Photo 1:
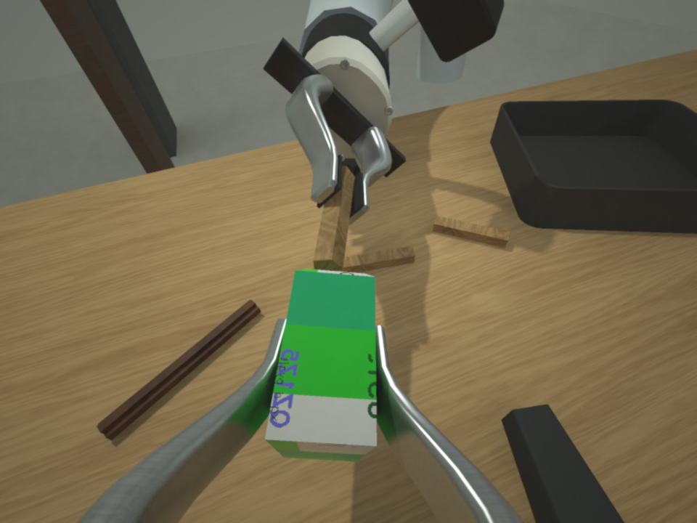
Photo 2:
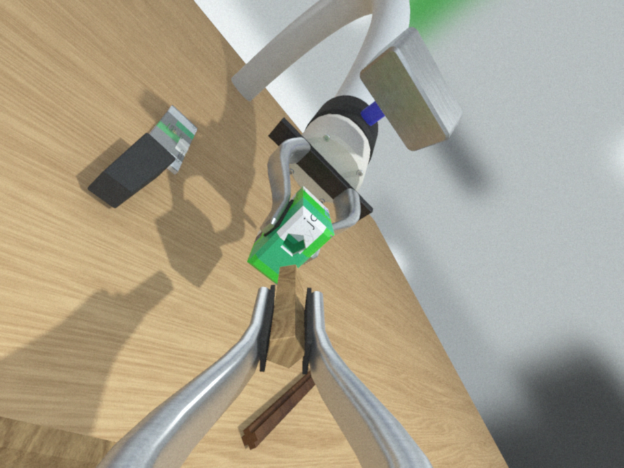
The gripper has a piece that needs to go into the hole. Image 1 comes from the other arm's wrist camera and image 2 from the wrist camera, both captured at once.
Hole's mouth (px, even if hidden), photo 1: (336, 296)
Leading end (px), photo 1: (326, 267)
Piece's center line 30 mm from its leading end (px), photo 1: (336, 206)
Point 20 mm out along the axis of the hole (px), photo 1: (339, 248)
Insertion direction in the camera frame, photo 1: [-0.04, 0.80, -0.60]
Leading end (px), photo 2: (289, 275)
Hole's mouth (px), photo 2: (294, 244)
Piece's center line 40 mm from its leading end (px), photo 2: (286, 332)
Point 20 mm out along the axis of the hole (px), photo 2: (292, 264)
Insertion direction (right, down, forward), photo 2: [-0.03, -0.40, 0.92]
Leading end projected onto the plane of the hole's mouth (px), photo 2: (291, 258)
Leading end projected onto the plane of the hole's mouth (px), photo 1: (322, 305)

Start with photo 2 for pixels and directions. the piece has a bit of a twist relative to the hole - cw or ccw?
ccw

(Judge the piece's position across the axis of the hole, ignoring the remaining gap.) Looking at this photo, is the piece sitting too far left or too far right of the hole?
It's sitting too far left.

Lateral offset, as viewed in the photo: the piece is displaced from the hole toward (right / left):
Left

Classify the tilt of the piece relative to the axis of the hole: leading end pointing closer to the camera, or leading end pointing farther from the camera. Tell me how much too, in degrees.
Farther, 6°

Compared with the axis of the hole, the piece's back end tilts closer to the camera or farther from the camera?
Closer

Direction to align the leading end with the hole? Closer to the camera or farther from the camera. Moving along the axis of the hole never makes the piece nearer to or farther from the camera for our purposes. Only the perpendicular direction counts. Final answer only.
Closer

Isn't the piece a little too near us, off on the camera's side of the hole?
No

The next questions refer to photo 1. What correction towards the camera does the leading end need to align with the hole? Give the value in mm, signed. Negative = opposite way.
6.8
